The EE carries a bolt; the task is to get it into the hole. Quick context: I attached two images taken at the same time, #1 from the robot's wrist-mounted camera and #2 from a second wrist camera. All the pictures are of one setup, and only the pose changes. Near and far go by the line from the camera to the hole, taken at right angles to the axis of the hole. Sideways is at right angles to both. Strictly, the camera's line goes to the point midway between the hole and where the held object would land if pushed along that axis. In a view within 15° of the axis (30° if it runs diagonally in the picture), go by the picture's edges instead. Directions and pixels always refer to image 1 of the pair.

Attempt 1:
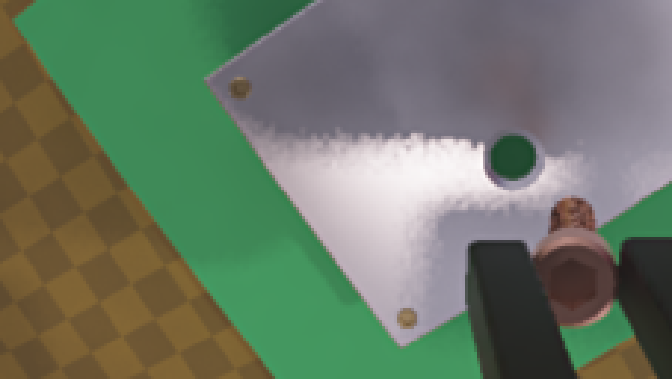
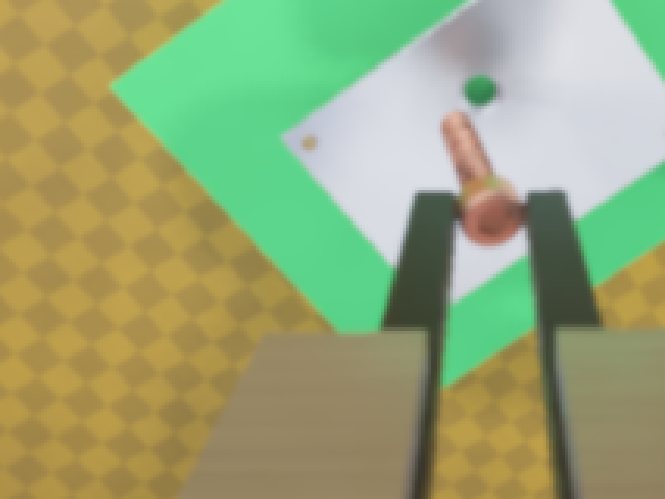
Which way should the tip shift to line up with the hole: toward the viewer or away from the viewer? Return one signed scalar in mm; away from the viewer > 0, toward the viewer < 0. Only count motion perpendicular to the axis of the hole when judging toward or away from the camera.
-4.7
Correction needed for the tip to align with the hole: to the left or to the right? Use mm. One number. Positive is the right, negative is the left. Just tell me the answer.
-6.8
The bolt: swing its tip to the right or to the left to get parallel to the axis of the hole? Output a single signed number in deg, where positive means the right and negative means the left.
-5
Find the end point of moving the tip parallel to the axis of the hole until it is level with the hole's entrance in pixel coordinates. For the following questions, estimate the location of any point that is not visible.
(553, 170)

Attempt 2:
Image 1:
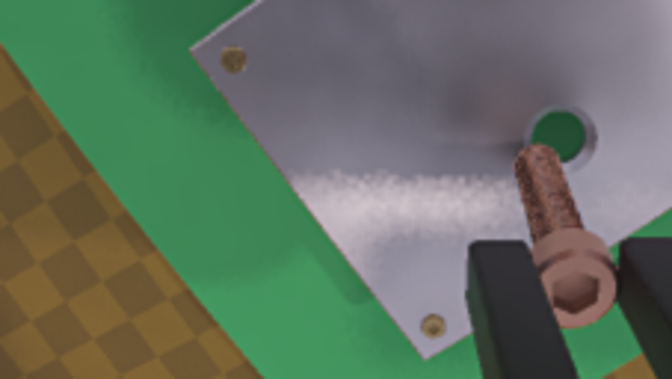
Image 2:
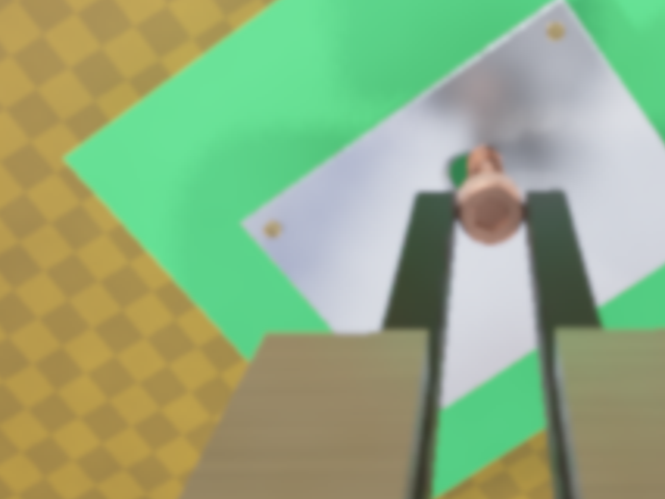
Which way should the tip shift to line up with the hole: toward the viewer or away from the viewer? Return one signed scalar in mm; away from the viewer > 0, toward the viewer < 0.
-1.5
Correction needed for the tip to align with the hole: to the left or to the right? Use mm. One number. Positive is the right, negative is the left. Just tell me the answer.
5.4
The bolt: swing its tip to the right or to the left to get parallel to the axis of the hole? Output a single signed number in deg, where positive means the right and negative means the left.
-3
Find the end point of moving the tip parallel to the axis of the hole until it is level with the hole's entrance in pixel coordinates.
(535, 162)

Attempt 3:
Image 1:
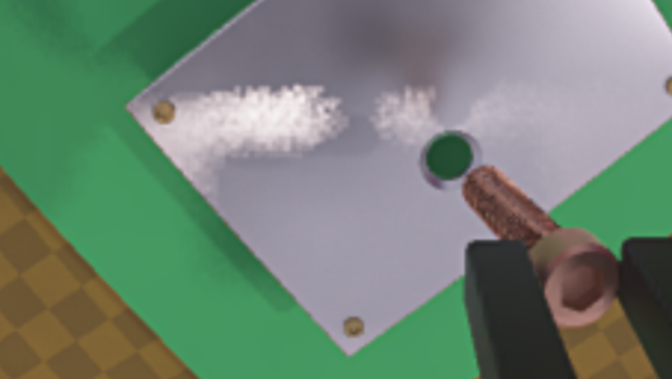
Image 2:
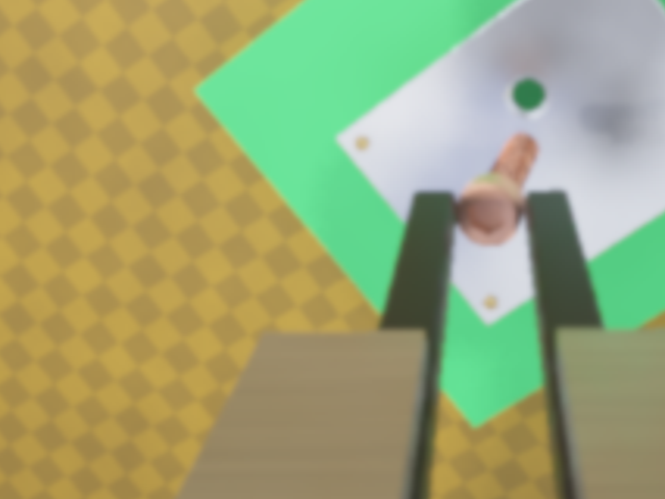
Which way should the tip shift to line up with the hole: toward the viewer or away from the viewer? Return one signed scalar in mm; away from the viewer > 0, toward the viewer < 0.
4.5
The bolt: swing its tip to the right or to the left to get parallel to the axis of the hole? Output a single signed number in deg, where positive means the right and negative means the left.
6
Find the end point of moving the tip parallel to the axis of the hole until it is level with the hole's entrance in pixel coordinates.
(451, 135)

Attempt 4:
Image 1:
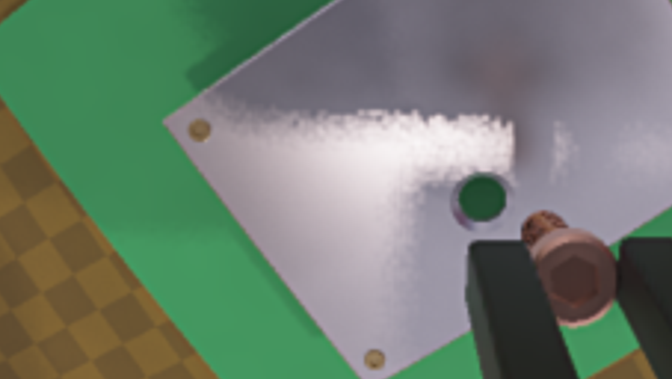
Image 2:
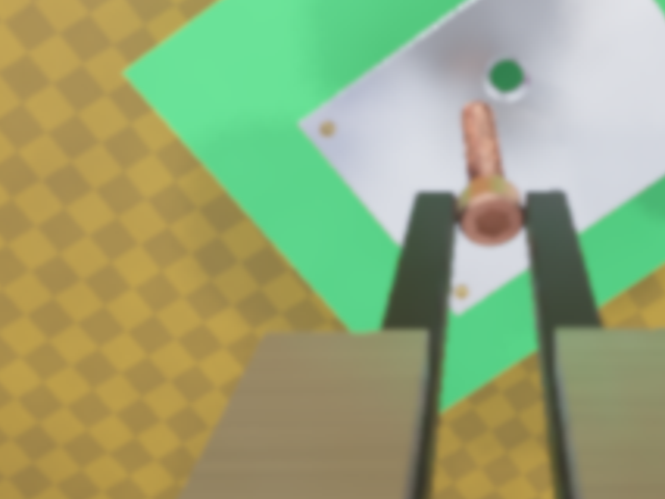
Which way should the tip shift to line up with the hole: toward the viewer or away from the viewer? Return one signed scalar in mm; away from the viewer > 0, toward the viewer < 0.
0.3
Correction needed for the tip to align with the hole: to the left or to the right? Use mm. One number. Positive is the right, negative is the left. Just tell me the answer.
-9.3
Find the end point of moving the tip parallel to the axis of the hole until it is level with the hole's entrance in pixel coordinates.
(529, 189)
